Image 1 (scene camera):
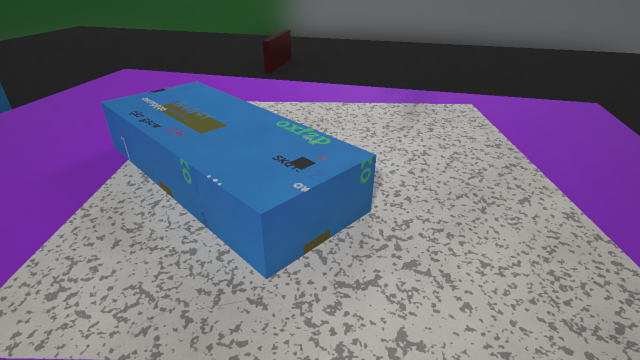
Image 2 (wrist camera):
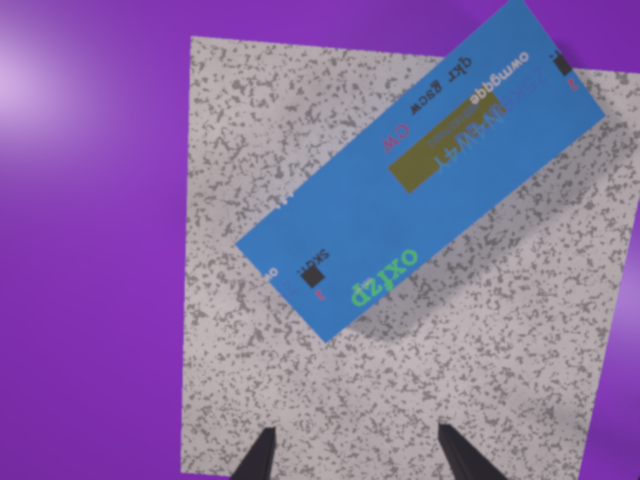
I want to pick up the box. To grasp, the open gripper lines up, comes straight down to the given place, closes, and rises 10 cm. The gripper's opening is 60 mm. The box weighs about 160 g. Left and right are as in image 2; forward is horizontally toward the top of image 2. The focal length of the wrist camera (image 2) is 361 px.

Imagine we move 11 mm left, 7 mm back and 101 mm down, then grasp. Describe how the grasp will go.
A finger catches its edge, and pushes it aside.

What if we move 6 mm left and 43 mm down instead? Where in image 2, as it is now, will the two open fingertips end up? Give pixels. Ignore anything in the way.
(275, 373) and (397, 370)

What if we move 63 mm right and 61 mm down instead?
(407, 356) and (519, 353)

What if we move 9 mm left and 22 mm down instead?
(261, 399) and (400, 396)

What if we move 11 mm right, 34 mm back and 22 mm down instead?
(308, 468) and (442, 465)
